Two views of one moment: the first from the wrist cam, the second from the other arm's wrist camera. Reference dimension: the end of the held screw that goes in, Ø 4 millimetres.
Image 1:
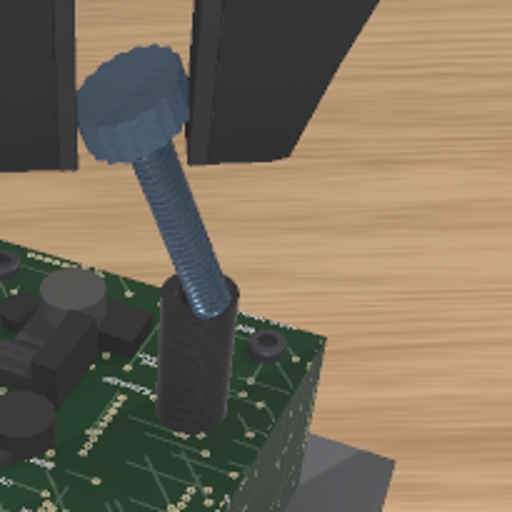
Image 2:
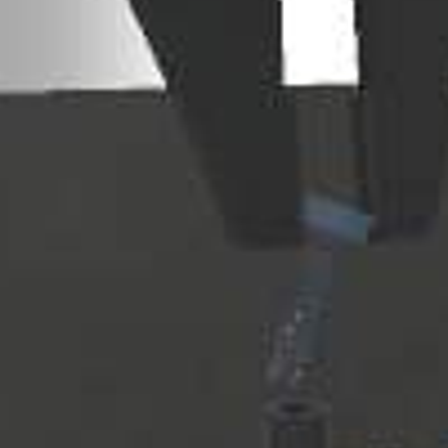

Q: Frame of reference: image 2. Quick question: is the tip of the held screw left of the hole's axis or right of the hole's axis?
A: Left

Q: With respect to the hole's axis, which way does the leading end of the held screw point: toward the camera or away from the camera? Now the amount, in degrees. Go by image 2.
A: Toward, 10.4 degrees

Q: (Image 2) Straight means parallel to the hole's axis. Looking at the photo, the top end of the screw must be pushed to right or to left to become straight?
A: left

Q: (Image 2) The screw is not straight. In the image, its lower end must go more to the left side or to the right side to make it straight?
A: right

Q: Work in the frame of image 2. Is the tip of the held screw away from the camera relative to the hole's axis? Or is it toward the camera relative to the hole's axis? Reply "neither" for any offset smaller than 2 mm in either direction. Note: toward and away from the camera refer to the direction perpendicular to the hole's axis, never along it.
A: Away

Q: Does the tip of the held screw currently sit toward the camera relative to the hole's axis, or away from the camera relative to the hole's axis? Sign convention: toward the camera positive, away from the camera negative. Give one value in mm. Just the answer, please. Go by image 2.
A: -4.2
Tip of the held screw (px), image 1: (211, 303)
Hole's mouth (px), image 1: (199, 293)
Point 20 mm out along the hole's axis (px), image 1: (215, 93)
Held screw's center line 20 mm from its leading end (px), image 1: (140, 124)
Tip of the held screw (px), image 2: (278, 382)
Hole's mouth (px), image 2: (296, 408)
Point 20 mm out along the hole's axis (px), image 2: (294, 249)
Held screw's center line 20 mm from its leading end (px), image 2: (329, 232)
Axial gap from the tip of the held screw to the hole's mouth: 2.2 mm
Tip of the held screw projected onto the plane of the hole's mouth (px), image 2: (279, 399)
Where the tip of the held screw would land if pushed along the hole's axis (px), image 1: (210, 323)

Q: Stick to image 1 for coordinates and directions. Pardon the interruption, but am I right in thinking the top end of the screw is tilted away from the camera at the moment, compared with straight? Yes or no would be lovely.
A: No

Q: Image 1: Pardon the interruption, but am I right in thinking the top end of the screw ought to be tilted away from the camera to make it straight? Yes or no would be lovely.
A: Yes
